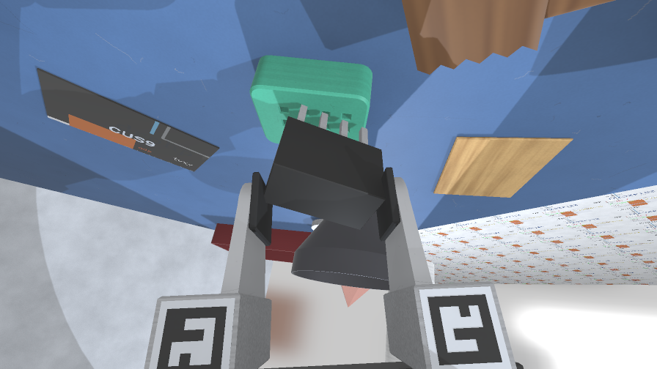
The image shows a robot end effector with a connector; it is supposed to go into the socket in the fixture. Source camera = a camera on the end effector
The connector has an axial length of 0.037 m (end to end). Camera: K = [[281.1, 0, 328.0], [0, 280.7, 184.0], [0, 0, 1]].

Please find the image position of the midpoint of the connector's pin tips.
(330, 127)

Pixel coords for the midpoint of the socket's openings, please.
(315, 120)

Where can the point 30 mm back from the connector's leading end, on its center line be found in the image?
(323, 183)

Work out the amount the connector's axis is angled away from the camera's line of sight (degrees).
35 degrees

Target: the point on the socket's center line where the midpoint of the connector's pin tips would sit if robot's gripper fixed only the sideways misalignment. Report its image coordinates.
(313, 128)

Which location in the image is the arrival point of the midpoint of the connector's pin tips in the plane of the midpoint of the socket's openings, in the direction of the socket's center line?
(331, 119)

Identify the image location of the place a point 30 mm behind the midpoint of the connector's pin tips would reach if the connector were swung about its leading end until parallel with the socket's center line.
(318, 200)

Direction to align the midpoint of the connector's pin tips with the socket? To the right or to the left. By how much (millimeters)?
left, 6.3 mm

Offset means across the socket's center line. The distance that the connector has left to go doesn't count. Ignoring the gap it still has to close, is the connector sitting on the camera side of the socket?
Yes

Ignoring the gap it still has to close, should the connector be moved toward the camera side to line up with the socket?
No

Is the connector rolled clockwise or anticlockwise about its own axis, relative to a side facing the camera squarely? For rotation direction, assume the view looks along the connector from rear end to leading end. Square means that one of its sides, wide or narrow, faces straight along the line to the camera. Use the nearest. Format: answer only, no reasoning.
clockwise

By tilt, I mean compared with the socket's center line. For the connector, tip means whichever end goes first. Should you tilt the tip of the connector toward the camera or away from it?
toward

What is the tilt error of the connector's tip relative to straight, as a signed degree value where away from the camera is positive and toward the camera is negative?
+20°

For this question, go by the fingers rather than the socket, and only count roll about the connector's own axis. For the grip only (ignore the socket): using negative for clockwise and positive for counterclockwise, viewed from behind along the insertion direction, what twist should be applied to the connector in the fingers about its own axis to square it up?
22°

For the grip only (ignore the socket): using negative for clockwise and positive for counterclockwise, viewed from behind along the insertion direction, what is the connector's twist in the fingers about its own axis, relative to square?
-22°

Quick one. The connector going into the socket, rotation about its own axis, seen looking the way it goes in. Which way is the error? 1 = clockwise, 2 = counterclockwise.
1

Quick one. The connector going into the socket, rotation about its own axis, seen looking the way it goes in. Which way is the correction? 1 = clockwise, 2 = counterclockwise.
2
